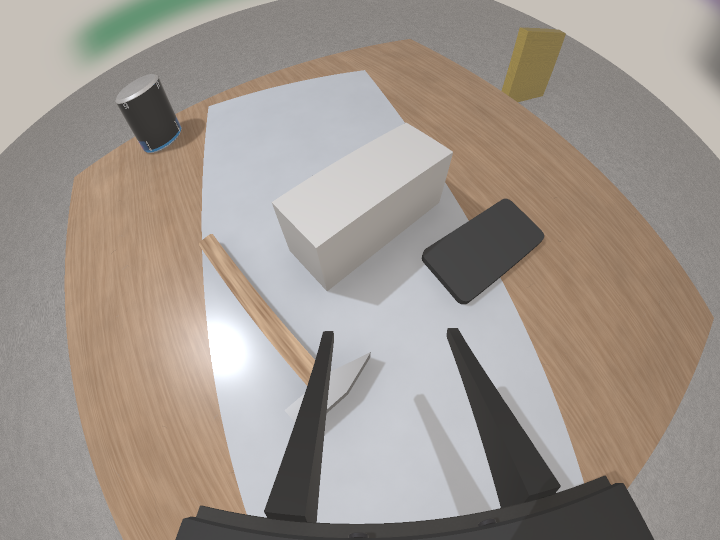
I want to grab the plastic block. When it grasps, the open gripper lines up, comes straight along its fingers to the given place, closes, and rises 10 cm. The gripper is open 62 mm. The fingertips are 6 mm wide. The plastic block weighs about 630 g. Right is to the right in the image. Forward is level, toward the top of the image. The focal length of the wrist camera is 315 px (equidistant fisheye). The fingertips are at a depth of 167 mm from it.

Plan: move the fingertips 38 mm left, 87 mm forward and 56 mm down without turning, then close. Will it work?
No.

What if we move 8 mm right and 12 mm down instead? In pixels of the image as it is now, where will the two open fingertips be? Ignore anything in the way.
(350, 340) and (455, 337)

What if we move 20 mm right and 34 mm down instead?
(370, 349) and (463, 345)

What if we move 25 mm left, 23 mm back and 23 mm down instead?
(294, 381) and (399, 381)

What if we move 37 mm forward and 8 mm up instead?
(334, 268) and (443, 266)

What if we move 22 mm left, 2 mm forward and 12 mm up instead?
(290, 323) and (411, 322)

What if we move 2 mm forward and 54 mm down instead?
(340, 353) and (428, 350)

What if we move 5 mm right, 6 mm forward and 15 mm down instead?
(344, 331) and (447, 328)

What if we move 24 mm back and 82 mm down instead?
(343, 393) and (423, 391)
